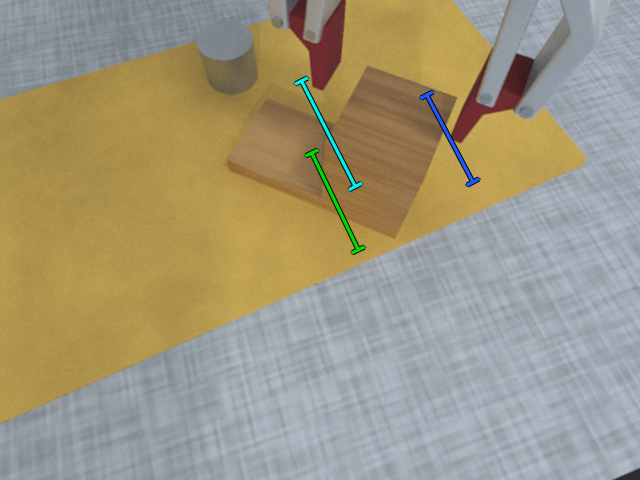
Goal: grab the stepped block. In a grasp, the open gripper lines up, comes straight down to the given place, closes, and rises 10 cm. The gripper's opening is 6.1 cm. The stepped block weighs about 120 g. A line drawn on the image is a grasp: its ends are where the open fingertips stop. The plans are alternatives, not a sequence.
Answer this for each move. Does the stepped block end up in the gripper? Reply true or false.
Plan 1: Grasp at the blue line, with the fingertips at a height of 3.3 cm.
false
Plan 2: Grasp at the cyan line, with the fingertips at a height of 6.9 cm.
false
